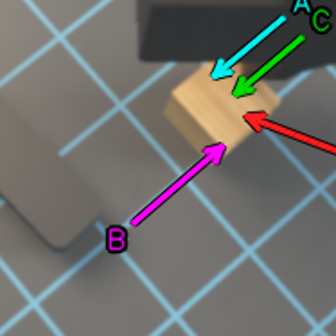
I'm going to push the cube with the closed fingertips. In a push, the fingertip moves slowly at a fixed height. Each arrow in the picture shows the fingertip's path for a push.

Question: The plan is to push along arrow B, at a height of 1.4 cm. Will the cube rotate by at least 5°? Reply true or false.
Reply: true
